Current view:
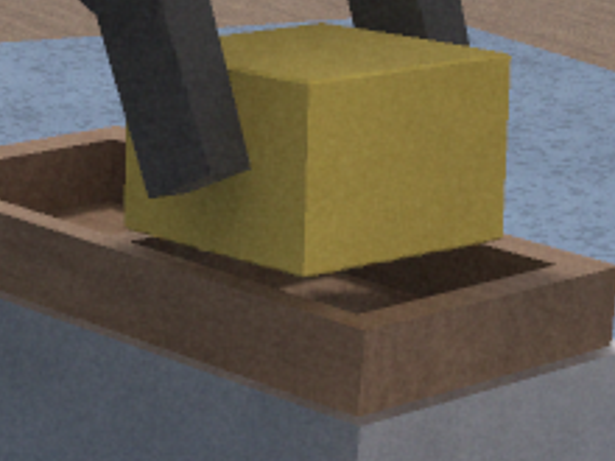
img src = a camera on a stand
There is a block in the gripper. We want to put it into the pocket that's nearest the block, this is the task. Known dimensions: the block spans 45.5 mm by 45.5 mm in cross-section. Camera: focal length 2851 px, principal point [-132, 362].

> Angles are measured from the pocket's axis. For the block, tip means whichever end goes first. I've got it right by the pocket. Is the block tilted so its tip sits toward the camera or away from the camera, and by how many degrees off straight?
Tip toward the camera, 2°
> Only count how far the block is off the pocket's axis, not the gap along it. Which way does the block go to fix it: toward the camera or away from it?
Away from the camera, 6.0 mm.
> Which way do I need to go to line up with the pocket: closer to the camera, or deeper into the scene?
Deeper into the scene.
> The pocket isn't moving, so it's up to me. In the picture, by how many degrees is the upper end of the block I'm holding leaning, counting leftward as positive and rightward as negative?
3°
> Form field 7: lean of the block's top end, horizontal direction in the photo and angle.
Left, 3°
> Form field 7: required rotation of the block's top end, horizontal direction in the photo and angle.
Right, 3°
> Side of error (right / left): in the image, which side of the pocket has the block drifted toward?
Left
